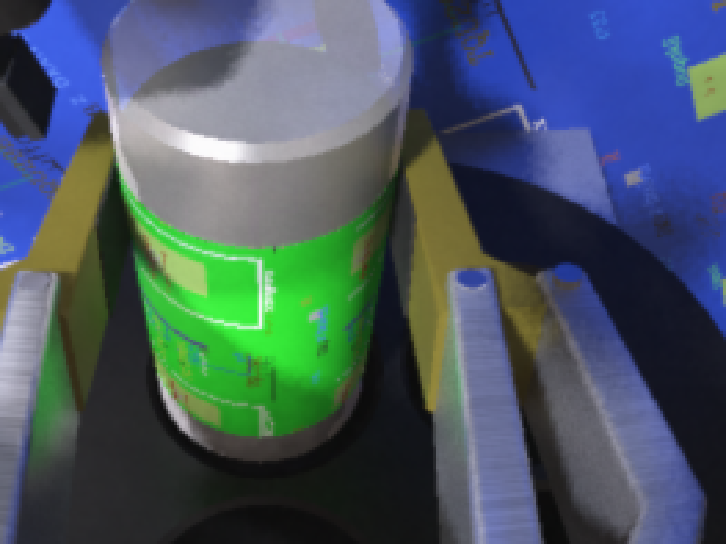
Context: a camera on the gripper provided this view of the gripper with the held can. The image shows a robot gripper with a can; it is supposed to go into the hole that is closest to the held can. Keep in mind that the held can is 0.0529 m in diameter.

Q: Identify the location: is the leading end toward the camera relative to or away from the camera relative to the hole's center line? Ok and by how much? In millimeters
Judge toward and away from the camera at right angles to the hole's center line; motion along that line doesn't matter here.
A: 2.5 mm toward
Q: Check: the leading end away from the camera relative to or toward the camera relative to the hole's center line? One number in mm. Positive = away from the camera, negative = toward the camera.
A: -2.5
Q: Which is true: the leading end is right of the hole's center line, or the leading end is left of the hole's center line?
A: Left
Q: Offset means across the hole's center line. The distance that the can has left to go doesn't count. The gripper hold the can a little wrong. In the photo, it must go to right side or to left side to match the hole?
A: Right side
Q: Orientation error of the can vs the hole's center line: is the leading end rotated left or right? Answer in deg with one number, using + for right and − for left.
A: -1.2
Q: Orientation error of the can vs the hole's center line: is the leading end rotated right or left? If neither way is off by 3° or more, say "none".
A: none
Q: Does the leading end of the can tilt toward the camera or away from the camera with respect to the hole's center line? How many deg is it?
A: 3.6° toward
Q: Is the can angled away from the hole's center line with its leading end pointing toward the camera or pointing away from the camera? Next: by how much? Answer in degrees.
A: 3.6° toward
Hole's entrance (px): (264, 368)
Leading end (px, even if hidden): (260, 374)
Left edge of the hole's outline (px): (154, 372)
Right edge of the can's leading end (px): (352, 369)
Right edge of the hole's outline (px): (375, 361)
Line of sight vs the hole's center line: 25.3°
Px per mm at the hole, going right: 3.8
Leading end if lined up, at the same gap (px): (264, 365)
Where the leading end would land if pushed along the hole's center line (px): (260, 376)
